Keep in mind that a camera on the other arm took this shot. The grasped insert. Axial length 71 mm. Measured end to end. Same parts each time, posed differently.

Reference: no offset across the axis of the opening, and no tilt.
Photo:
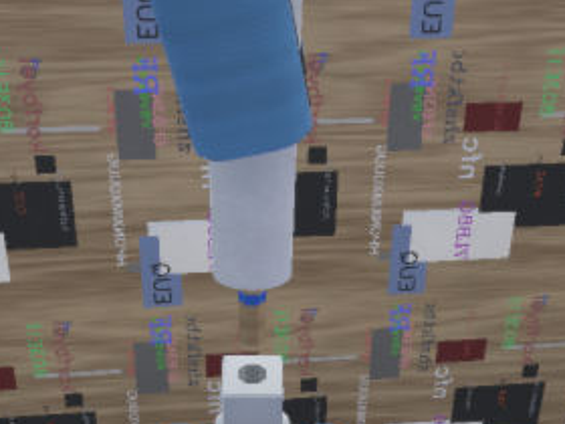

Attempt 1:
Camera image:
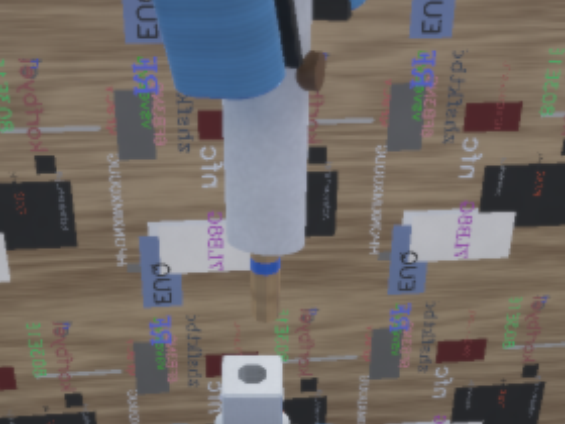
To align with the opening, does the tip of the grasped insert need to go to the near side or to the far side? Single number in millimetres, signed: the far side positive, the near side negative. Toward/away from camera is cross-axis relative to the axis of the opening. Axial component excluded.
0.1
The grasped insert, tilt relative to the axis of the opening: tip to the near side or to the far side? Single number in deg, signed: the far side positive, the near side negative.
-7
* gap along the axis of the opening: 11.1 mm

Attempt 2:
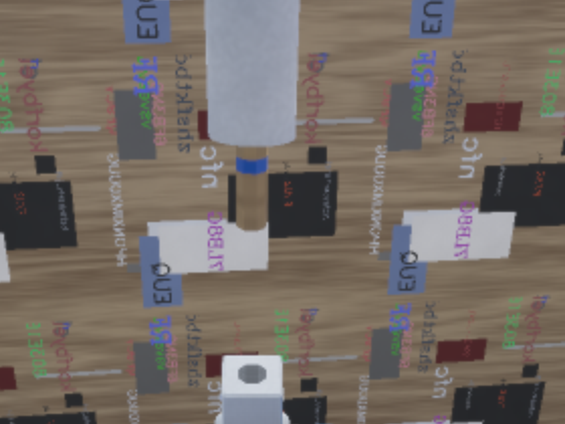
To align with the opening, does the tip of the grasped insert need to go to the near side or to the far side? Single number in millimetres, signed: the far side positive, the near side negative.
0.0
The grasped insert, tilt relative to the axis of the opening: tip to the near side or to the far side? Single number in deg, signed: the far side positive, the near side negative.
-9
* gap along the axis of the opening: 25.5 mm

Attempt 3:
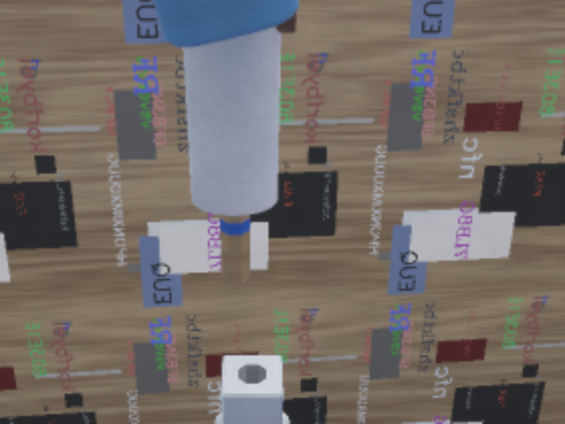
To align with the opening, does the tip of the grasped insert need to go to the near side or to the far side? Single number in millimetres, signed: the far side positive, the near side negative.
1.4
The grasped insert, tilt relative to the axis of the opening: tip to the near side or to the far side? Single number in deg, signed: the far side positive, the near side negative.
0
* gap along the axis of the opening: 18.9 mm

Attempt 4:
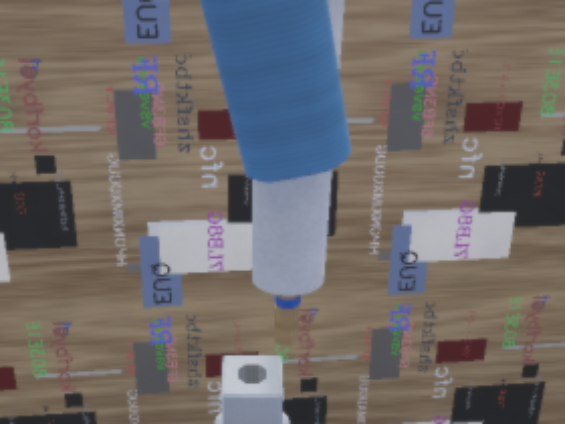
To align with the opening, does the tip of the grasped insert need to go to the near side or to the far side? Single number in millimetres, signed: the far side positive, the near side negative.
-7.6
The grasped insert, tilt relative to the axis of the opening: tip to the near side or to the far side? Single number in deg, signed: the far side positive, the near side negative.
0
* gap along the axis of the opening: 0.2 mm

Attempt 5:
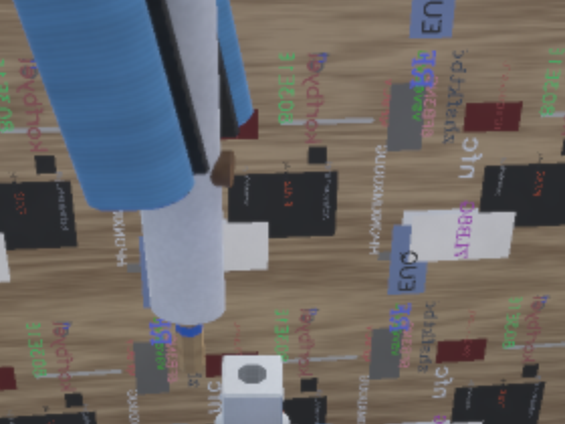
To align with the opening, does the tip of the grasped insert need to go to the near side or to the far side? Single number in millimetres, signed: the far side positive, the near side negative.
-2.0
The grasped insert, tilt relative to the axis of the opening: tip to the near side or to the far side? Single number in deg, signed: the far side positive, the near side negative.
2
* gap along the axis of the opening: 0.2 mm

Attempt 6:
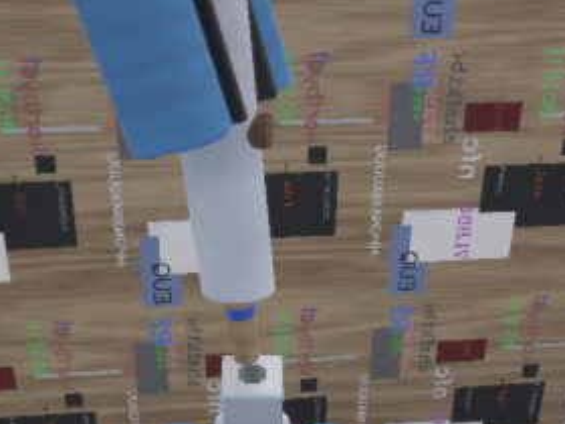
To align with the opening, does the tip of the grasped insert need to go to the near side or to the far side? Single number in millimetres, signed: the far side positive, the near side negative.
-0.7
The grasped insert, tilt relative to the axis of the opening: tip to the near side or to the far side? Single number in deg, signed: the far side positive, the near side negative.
-9
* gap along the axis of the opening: 2.4 mm

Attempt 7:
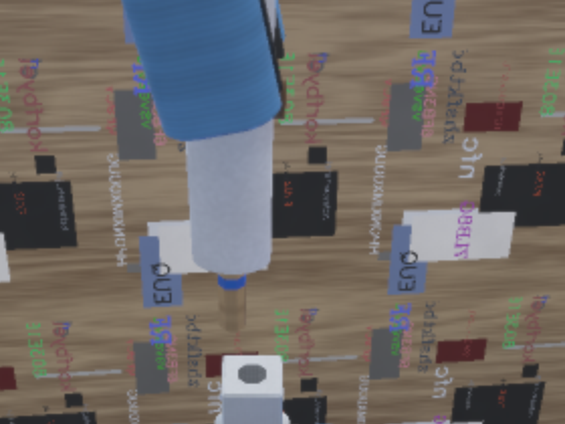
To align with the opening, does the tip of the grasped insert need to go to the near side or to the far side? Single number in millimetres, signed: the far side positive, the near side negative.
-1.3
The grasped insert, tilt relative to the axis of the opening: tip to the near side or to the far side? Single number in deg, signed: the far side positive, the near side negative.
0
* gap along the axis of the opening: 8.4 mm
